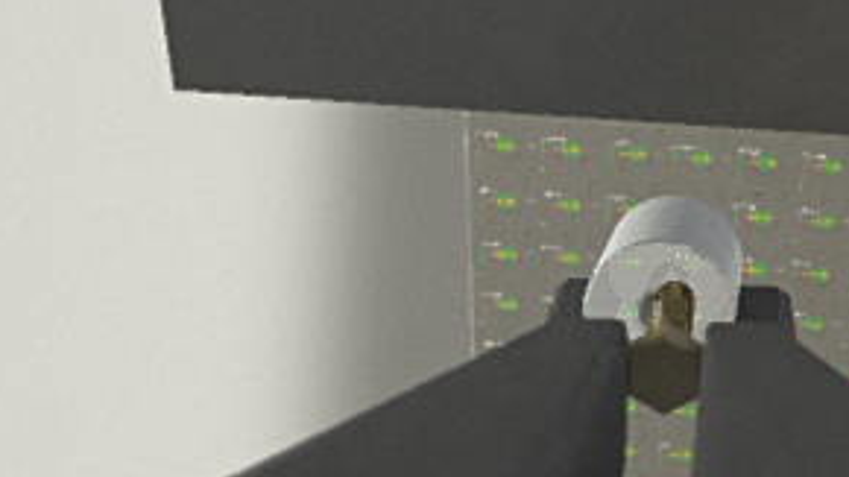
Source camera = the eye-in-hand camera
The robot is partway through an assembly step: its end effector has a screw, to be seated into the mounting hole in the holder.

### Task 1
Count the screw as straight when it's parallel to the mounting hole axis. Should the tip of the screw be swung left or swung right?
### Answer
It should be swung right.
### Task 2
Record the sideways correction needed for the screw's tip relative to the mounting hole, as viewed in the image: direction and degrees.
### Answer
Right, 2°
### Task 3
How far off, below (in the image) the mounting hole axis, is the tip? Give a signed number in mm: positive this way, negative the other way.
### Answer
-7.7
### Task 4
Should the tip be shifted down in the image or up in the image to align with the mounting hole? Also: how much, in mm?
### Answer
down, 7.7 mm
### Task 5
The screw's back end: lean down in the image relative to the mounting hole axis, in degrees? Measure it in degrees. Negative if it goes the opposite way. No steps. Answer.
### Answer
0
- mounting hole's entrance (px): (659, 313)
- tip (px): (674, 299)
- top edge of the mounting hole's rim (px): (658, 293)
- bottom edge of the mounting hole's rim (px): (659, 334)
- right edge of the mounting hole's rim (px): (680, 314)
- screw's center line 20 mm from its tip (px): (666, 362)
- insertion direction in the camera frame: [0.04, -0.28, 0.96]
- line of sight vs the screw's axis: 15°
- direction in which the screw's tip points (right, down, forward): [0.00, -0.28, 0.96]
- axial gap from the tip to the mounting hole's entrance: 22.5 mm
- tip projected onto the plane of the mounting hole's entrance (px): (689, 245)
